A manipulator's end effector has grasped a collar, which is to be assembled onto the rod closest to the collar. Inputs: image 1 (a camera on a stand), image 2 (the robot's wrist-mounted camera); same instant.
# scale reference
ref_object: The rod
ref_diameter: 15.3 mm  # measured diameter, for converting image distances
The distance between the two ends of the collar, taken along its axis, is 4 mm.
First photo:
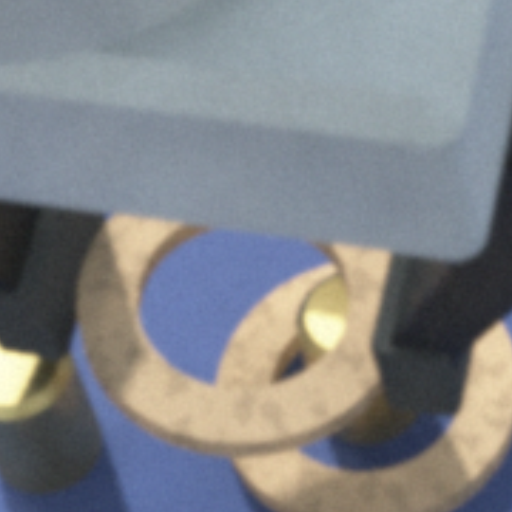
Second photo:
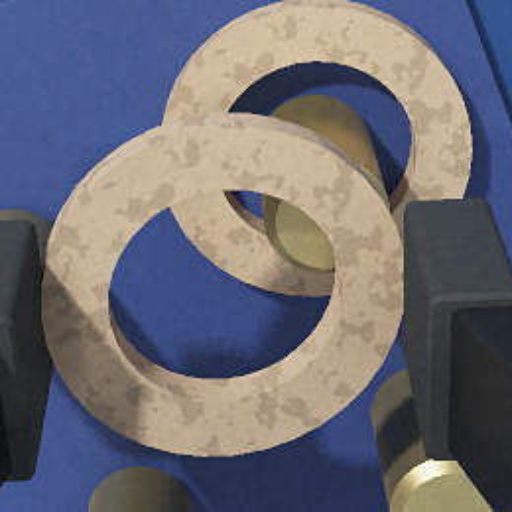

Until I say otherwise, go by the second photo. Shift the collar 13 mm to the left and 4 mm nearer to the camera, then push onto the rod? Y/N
No. That move goes the wrong way. Tilt the collar's back end 6.2° to the left, pivoting on its leading end. Shift the collar 13 mm to the right and 4 mm nearer to the camera. Then guide it straight on.
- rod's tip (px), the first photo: (353, 312)
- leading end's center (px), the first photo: (245, 313)
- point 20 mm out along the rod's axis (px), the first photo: (336, 226)
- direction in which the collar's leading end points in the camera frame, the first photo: [-0.08, 0.51, 0.86]
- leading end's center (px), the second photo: (222, 278)
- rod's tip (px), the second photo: (327, 221)
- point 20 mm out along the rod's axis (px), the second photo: (344, 309)
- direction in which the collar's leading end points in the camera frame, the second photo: [-0.12, -0.27, 0.95]
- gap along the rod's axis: 4 mm
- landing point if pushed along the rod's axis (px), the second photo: (222, 262)
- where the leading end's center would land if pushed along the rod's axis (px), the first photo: (249, 329)
